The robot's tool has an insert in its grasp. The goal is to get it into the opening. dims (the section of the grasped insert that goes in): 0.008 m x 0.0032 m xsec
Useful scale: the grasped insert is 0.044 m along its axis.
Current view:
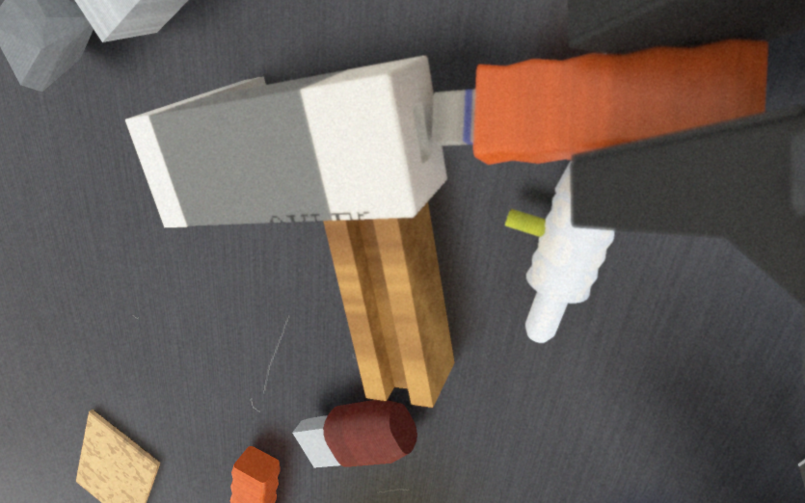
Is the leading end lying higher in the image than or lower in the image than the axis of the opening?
higher
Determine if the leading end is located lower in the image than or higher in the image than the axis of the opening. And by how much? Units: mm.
higher, 1.9 mm
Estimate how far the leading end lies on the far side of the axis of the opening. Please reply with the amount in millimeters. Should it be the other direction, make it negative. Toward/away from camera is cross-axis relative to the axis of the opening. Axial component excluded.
+3.7
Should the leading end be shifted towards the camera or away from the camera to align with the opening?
towards
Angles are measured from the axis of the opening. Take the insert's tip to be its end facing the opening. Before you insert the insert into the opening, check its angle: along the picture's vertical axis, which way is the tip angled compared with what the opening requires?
Up
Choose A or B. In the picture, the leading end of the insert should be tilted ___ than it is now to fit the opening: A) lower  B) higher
A
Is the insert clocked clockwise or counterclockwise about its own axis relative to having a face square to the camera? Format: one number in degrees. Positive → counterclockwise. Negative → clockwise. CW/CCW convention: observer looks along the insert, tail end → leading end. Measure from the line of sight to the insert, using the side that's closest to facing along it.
-13
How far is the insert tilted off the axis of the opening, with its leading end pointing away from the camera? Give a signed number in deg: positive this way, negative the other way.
-1
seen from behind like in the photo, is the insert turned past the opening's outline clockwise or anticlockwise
clockwise
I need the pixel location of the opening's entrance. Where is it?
[421, 133]
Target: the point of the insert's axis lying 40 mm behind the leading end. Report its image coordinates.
[724, 102]
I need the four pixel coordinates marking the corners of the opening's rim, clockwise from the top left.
[412, 108], [421, 102], [430, 156], [422, 164]
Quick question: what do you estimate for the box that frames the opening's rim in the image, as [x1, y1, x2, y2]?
[412, 102, 430, 164]
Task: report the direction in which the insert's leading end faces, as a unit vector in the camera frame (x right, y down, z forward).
[-0.89, -0.04, 0.45]
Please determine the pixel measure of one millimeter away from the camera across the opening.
2.3
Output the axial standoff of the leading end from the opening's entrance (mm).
1.2 mm
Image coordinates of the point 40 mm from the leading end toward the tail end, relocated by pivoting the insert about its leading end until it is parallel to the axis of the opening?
[726, 82]
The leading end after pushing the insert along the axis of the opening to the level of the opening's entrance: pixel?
[428, 120]
